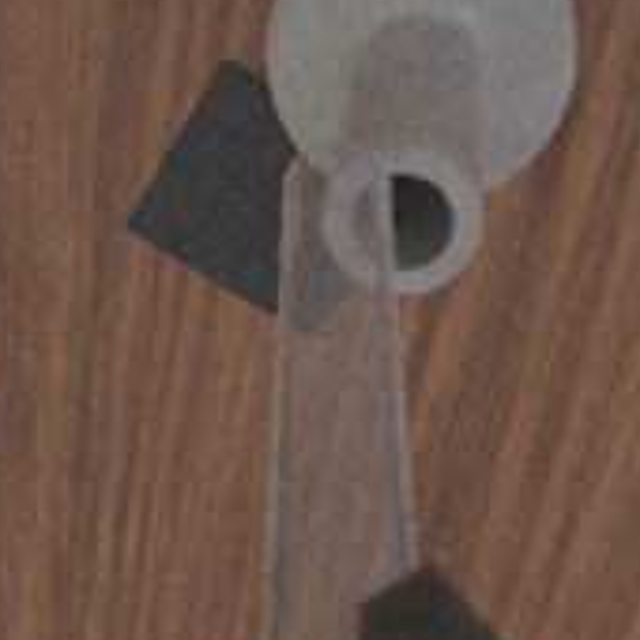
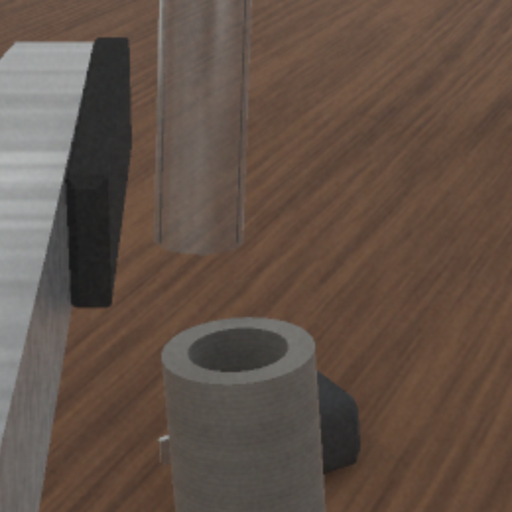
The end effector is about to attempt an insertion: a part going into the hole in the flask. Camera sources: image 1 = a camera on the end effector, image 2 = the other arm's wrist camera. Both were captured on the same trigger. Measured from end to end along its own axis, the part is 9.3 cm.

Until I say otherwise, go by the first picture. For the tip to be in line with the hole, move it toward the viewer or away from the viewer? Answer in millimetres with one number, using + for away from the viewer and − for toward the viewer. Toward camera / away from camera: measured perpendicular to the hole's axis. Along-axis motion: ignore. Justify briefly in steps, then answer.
The first picture: tip at (336, 189), hole at (401, 223)
The second picture: tip at (198, 240), hole at (238, 349)
Let g be the gap along the axis, d the offset away from the first picture's camera, and s the offset to the right in the first picture
s ≈ -7.0 mm
In the first picture it looks -2.5 mm out along the axis: 0.48 g + 0.87 d + 0.04 s = -2.5
In the second picture it looks 12.3 mm out along the axis: 0.91 g - 0.39 d - 0.16 s = 12.3
Solving: g = 9.1 mm, d = -7.5 mm
So: +7.5
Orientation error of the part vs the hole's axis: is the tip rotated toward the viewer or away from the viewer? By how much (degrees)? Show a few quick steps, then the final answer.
Tip at (336, 189)
50 mm back along its center line: (339, 472)
If it were straight, that would be at (280, 516)
The difference has a component of 48.7 px toward the viewer
At about 10.65 px/mm, that's 48.7 / 10.65 = 4.6 mm
Its rear end leans asin(4.6 / 50) = 5° that way, so its tip points away from the viewer
So: Away, 5°
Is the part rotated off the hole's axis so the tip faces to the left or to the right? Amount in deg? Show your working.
Tip at (336, 189)
50 mm back along its center line: (339, 472)
If it were straight, that would be at (280, 516)
The difference has a component of 52.8 px to the right
At about 13.44 px/mm, that's 52.8 / 13.44 = 3.9 mm
Its rear end leans asin(3.9 / 50) = 4° that way, so its tip points to the left
So: Left, 4°
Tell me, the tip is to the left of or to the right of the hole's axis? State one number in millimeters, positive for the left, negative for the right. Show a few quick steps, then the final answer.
Tip at (336, 189), hole at (401, 223)
Gap along the axis ≈ 9.1 mm
Pushed straight in, it lands at (344, 144)
Its miss has a component of 68.0 px to the left
Scale that way ≈ 9.77 px/mm
Offset = 68.0 / 9.77 = 7.0 mm
So: +7.0
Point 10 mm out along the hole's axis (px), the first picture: (396, 274)
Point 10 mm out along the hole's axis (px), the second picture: (231, 262)
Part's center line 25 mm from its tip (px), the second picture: (205, 22)
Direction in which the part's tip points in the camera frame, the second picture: [-0.03, 0.99, 0.15]
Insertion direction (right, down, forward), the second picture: [0.07, 0.98, 0.21]
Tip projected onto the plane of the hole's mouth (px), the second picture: (204, 315)
